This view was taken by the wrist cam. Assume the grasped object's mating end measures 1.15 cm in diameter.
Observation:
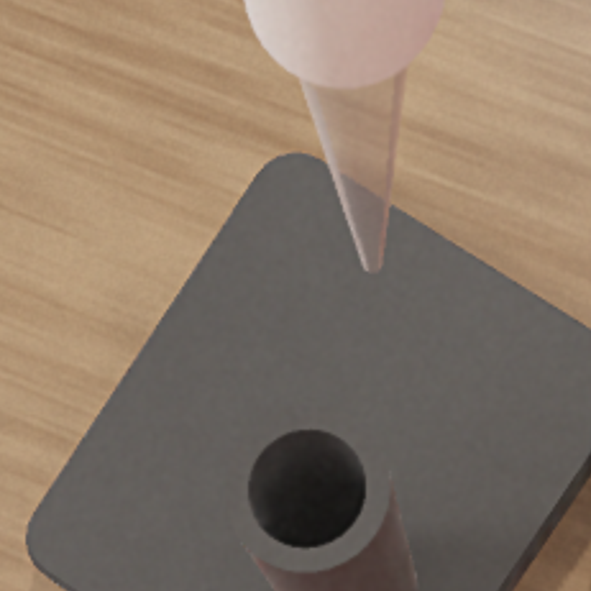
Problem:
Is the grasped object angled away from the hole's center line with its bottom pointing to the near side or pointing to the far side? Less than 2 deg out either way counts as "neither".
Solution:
far side
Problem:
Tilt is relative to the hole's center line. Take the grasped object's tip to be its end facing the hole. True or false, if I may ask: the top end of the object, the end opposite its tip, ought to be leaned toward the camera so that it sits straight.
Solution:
False
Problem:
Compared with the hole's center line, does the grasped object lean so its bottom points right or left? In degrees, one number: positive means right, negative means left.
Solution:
-2
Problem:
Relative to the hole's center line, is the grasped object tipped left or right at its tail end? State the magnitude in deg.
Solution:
right, 2 deg
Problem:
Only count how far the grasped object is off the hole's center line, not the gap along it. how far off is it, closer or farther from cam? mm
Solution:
farther, 17 mm
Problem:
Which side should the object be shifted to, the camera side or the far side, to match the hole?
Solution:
The camera side, 17 mm.
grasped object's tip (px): (372, 262)
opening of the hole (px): (306, 488)
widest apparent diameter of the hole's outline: 121 px
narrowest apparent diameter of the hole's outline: 116 px
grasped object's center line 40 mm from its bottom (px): (351, 53)
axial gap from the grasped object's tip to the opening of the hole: 15 mm
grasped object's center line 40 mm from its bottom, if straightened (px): (321, 14)
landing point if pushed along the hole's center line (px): (385, 324)
